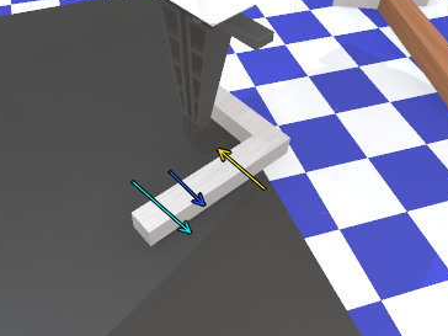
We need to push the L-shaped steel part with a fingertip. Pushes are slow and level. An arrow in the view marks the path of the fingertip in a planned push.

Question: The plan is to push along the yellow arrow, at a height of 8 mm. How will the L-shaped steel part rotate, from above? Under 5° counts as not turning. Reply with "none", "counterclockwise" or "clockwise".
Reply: none
